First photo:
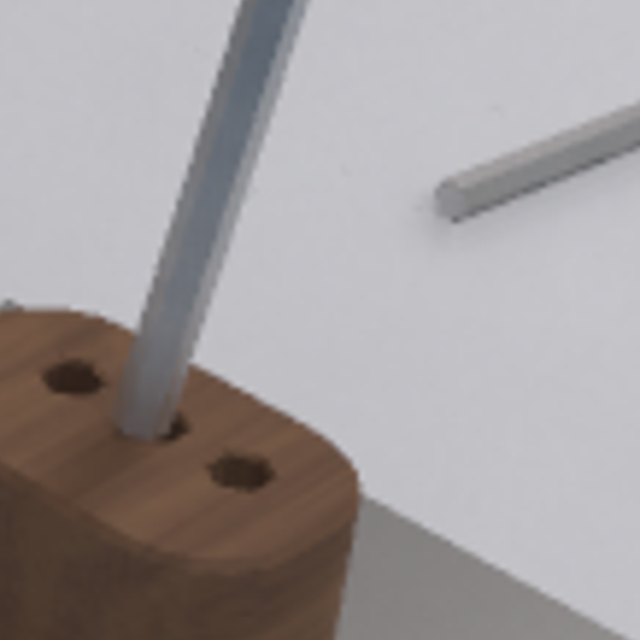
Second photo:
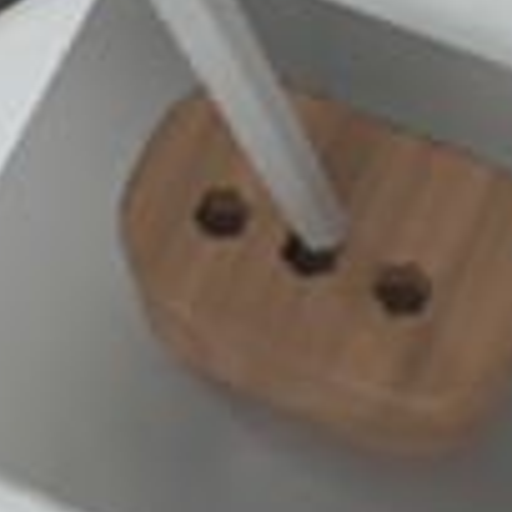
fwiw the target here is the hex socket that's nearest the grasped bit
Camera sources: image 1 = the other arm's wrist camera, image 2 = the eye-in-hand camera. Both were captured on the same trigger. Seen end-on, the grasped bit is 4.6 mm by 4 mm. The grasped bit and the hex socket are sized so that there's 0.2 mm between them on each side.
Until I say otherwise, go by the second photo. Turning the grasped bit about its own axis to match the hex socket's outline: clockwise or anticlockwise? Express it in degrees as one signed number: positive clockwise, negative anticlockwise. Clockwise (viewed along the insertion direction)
2
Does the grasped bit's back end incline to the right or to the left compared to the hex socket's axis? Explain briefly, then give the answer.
Tip at [321, 226]
30 mm back along its center line: [255, 108]
If it were straight, that would be at [314, 73]
The difference has a component of 61.5 px to the left
At about 14.48 px/mm, that's 61.5 / 14.48 = 4.2 mm
Its back end leans asin(4.2 / 30) = 8° that way, so its tip points to the right
=> Left
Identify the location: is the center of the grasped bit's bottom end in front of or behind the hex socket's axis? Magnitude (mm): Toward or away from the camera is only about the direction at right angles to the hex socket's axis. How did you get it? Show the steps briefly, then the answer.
The second photo: tip at [321, 226], hex socket at [311, 248]
The first photo: tip at [138, 426], hex socket at [154, 422]
Let g be the gap along the axis, d the offset away from the second photo's camera, and s the offset to the right in the second photo
s ≈ 1.0 mm
In the second photo it looks 1.8 mm out along the axis: 0.34 g + 0.94 d - 0.01 s = 1.8
In the first photo it looks -0.5 mm out along the axis: 0.84 g - 0.54 d + 0.08 s = -0.5
Solving: g = 0.4 mm, d = 1.8 mm
=> 1.8 mm behind
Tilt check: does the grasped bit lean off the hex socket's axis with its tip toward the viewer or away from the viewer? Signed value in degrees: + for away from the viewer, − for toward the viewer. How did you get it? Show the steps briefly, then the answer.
If it were straight, the grasped bit would be seen about 21° from end-on
It's seen about 18° from end-on
Its back end leans 21 - 18 = 3° toward the viewer, so its tip points away from the viewer
=> 3
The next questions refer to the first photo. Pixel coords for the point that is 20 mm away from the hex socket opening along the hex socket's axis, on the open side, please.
[186, 196]
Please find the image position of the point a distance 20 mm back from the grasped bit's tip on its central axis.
[210, 201]
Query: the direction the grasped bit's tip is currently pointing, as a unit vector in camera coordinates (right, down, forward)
[-0.25, 0.82, 0.51]
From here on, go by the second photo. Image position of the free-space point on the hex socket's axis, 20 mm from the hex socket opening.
[305, 156]
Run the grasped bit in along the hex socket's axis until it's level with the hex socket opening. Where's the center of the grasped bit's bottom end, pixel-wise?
[322, 228]
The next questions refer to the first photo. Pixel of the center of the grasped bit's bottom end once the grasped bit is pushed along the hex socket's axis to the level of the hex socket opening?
[137, 431]
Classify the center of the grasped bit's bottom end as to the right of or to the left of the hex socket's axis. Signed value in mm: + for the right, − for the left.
-1.2
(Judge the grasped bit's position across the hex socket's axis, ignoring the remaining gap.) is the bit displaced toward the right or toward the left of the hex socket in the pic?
toward the left
